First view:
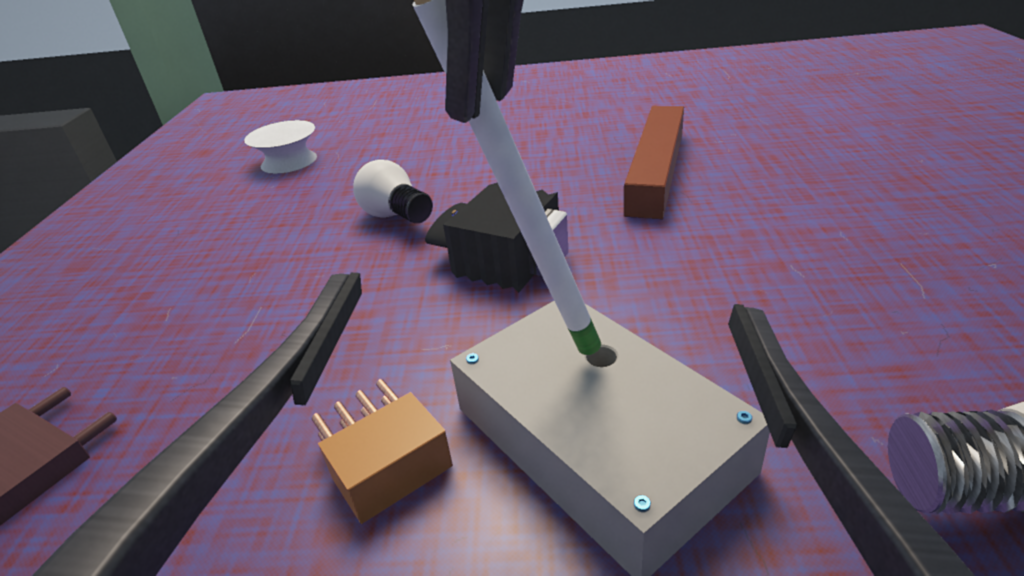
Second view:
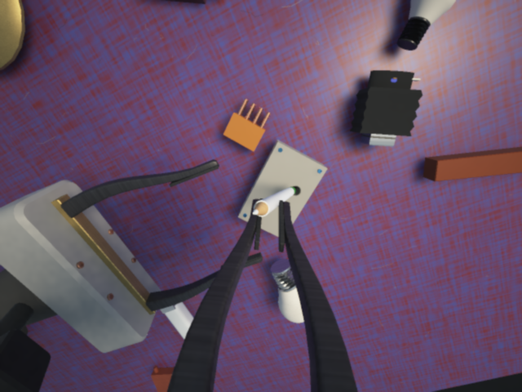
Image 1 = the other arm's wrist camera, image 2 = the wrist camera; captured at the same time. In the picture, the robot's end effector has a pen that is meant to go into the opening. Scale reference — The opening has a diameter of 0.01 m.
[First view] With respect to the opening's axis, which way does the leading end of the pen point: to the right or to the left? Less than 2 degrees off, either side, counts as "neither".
Right
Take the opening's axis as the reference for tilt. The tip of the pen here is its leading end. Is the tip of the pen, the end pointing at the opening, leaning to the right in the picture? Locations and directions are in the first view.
Yes
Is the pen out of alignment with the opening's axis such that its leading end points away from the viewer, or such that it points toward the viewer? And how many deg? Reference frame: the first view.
8 degrees away
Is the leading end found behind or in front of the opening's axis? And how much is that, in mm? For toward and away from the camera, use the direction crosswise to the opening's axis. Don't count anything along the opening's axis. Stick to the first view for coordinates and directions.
3.4 mm in front
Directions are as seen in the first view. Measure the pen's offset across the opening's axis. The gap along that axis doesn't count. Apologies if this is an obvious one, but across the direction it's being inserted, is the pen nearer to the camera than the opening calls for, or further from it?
nearer
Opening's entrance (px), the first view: (601, 355)
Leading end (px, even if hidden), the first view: (590, 347)
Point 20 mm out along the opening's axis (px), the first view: (600, 307)
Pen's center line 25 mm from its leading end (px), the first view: (565, 293)
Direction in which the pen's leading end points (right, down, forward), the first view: [0.37, 0.69, 0.62]
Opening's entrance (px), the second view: (295, 191)
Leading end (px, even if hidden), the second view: (291, 190)
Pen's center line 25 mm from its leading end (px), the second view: (287, 193)
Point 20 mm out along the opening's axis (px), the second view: (297, 197)
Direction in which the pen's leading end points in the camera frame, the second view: [0.26, -0.11, 0.96]
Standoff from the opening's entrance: 6.5 mm
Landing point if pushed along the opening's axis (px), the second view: (291, 188)
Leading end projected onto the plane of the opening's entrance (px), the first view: (590, 362)
